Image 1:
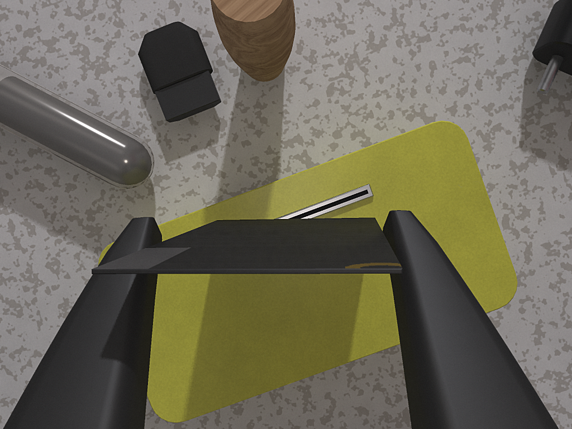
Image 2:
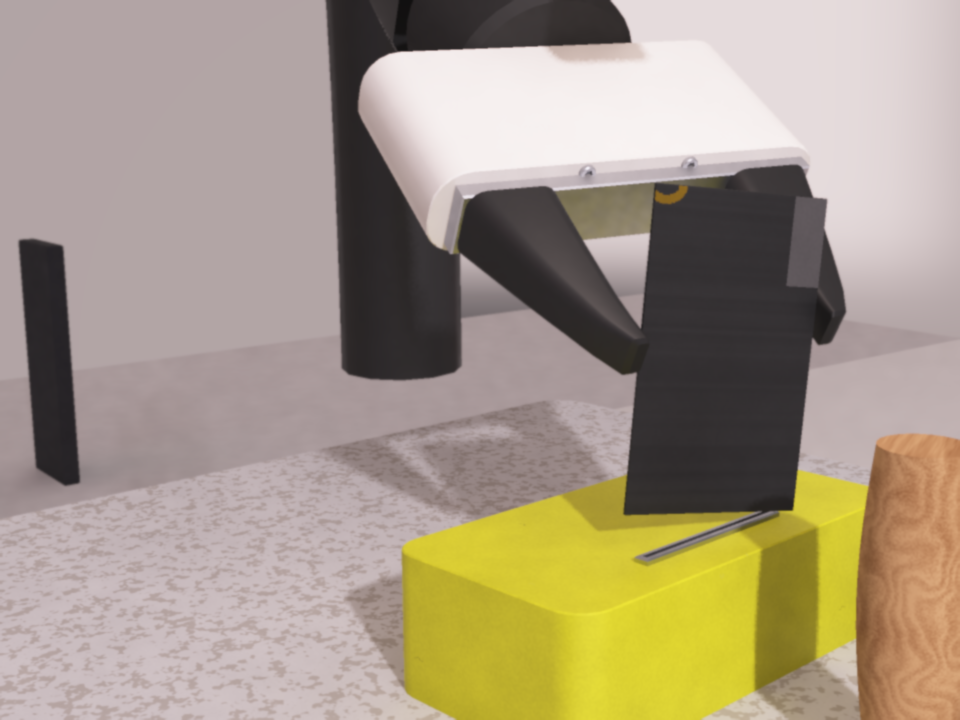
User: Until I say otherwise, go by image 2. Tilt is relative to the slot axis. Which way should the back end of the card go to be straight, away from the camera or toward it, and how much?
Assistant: Toward the camera, 6 degrees.

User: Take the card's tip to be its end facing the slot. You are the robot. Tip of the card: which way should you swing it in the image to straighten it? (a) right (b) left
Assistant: a
